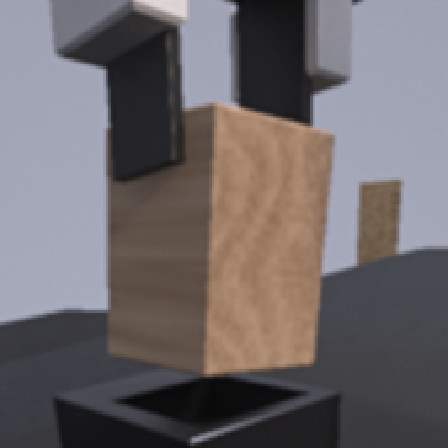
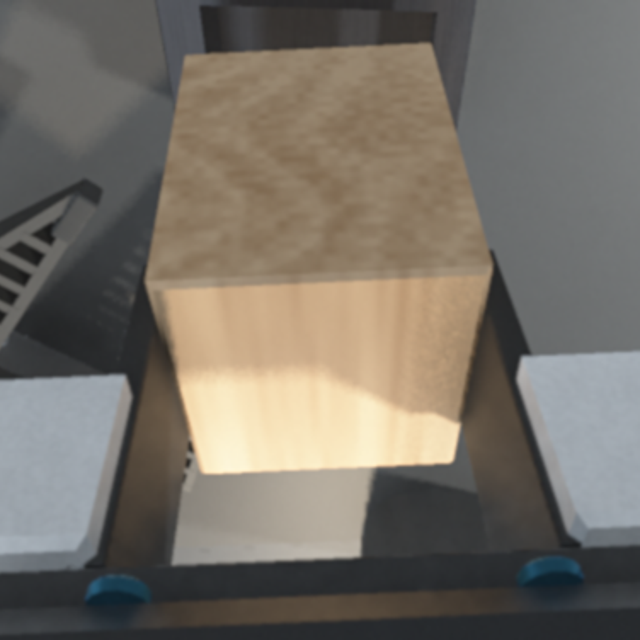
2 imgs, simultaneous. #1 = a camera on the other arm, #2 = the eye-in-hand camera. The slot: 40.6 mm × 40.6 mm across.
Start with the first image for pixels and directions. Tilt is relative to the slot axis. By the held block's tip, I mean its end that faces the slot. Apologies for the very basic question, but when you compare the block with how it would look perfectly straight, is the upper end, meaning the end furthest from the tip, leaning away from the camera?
Yes
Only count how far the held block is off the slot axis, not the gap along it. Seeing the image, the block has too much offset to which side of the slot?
The right
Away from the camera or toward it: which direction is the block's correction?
Away from the camera.
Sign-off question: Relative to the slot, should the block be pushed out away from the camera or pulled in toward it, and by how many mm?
Out away from the camera, 1.0 mm
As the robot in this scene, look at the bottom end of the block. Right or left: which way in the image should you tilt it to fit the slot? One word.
right
